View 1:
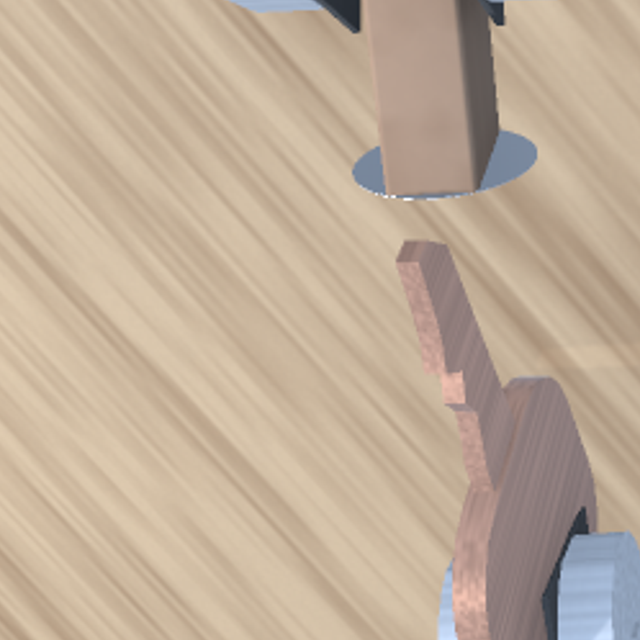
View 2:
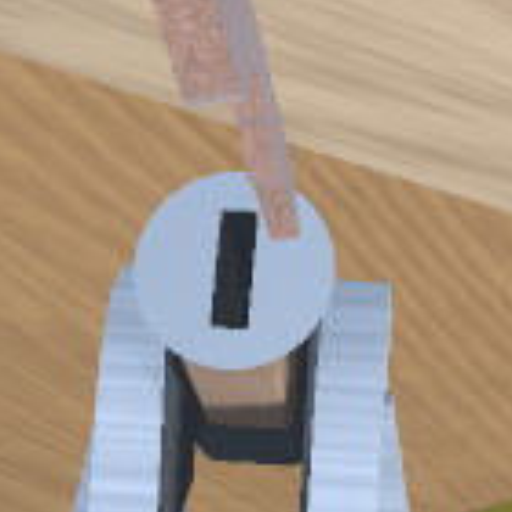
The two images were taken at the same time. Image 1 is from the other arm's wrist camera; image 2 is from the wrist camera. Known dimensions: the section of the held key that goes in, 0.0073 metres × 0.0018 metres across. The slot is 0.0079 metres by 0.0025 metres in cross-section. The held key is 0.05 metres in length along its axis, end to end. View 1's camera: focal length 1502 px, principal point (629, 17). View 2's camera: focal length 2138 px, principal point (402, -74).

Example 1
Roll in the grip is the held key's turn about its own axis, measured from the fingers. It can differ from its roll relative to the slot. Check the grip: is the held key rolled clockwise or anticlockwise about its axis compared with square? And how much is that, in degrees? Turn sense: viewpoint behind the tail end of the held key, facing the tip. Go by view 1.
7° anticlockwise
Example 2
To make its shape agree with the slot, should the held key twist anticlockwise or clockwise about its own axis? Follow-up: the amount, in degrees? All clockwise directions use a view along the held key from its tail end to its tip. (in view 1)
11° clockwise
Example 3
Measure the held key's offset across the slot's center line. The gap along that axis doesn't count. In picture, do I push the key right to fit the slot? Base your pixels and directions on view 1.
Yes
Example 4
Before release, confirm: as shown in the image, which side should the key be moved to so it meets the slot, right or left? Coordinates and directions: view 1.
Right
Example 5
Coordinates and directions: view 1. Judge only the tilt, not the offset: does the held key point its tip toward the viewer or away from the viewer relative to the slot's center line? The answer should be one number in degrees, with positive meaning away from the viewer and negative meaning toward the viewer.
-17
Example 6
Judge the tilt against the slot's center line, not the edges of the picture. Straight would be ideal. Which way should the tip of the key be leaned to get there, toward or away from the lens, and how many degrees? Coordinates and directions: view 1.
Away from the lens, 17°
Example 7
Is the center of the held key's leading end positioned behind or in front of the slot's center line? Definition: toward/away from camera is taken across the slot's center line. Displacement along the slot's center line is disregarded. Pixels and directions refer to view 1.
behind
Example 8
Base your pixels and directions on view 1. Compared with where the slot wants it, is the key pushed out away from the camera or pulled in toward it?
Pushed out
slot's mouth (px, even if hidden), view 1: (445, 160)
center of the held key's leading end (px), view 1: (411, 251)
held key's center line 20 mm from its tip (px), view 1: (481, 425)
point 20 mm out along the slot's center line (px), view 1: (471, 406)
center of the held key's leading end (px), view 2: (284, 224)
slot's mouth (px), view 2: (234, 268)
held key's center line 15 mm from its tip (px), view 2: (246, 77)
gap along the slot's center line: 7.6 mm
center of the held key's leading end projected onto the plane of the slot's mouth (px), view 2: (289, 254)
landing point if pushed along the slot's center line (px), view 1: (400, 156)
